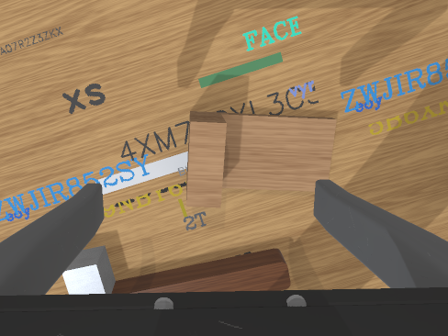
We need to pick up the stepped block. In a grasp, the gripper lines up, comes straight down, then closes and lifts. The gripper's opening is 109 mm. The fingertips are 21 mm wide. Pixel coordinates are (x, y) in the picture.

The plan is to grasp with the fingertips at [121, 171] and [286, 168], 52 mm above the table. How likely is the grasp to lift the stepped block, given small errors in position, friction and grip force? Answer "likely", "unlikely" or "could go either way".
unlikely
